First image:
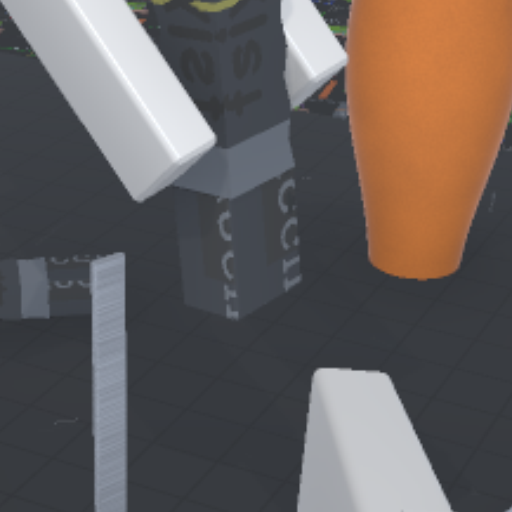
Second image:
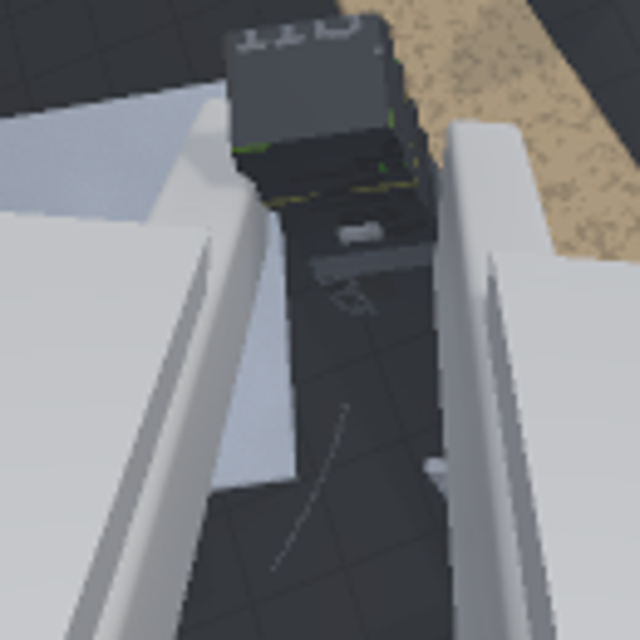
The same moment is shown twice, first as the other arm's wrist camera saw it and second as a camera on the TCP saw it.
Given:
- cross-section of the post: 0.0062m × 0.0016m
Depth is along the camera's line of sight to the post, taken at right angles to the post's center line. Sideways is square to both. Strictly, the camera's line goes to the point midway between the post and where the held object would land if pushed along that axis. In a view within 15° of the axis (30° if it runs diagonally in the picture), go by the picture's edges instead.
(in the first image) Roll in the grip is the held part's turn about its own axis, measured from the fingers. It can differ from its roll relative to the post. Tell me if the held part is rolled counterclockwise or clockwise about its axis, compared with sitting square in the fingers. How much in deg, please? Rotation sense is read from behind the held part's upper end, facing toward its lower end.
10 degrees counterclockwise
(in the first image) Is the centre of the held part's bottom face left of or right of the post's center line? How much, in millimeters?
21.0 mm right
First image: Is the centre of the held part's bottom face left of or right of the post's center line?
Right
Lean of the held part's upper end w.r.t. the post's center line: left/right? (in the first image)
Left
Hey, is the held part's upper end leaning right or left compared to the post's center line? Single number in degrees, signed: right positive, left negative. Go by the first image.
-6
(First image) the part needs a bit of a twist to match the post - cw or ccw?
cw
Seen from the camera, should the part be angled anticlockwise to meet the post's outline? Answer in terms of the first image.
No
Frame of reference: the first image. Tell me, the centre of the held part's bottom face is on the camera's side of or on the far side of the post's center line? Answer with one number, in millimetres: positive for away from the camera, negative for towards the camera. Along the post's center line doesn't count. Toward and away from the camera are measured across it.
-13.7
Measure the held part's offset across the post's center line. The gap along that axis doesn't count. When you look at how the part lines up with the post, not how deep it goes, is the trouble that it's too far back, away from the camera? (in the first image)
No
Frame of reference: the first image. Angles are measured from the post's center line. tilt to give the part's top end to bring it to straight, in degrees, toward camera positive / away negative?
+2°
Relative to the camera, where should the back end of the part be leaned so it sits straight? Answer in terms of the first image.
Toward the camera
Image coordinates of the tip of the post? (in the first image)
(108, 258)
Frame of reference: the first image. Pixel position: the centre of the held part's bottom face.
(243, 294)
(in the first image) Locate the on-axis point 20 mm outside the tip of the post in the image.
(106, 140)
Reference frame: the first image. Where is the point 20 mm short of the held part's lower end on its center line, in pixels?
(232, 170)
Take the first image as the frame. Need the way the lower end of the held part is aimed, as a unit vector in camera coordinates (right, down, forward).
[0.08, 0.89, 0.45]
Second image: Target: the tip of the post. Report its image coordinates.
(451, 466)
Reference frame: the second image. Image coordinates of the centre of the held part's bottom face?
(400, 266)
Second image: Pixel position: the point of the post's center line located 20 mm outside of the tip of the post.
(421, 420)
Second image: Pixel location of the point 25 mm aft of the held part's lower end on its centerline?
(369, 204)
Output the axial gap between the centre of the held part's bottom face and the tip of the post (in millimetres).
1.0
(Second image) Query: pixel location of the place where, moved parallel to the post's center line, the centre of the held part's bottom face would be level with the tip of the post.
(402, 269)
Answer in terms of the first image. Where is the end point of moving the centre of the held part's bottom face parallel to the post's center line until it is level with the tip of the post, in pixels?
(243, 299)
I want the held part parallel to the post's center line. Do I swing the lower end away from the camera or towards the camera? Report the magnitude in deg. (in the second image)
6 degrees towards
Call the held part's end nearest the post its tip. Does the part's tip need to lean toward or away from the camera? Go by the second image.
It needs to lean toward the camera.
